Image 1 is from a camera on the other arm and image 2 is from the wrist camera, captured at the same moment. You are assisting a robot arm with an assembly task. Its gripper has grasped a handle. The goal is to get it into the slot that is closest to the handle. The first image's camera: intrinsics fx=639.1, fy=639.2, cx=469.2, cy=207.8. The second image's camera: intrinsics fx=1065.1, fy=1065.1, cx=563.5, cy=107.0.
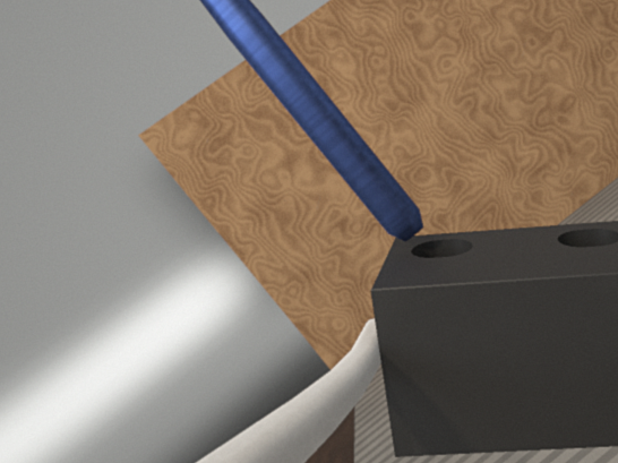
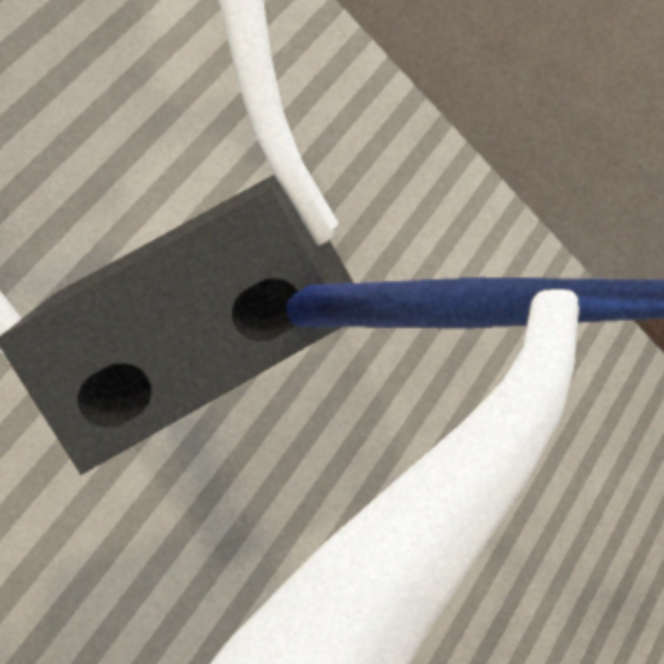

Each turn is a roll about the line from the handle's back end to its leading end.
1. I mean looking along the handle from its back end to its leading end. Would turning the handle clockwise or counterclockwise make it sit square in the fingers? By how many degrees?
28° clockwise
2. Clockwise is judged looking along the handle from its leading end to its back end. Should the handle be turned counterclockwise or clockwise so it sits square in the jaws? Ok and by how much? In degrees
28° counterclockwise
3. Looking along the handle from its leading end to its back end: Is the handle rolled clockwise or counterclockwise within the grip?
clockwise
